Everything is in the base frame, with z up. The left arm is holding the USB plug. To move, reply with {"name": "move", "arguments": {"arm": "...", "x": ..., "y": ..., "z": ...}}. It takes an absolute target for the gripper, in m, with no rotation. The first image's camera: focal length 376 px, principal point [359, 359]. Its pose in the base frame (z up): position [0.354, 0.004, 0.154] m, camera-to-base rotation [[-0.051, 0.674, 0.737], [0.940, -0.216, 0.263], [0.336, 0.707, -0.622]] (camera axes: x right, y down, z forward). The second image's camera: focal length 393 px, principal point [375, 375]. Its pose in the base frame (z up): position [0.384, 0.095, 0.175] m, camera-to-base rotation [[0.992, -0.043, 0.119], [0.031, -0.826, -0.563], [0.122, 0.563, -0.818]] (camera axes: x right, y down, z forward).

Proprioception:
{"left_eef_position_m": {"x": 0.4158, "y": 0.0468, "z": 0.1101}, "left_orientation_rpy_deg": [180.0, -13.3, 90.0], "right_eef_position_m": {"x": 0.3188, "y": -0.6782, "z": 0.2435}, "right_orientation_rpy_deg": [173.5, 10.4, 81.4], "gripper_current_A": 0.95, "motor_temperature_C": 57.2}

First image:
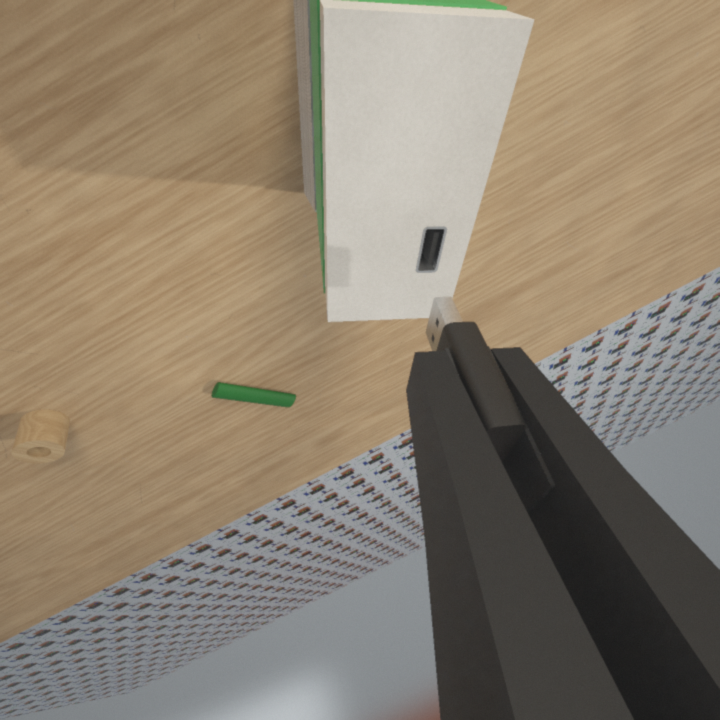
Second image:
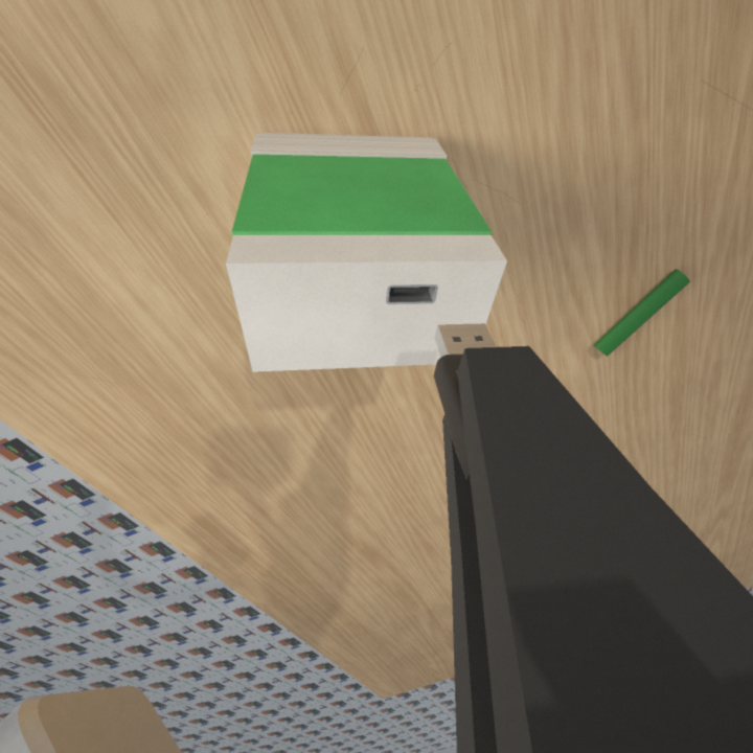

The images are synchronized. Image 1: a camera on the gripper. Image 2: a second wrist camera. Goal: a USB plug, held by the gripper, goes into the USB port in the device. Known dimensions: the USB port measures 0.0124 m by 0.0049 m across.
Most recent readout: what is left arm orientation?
[180.0, -13.3, 90.0]
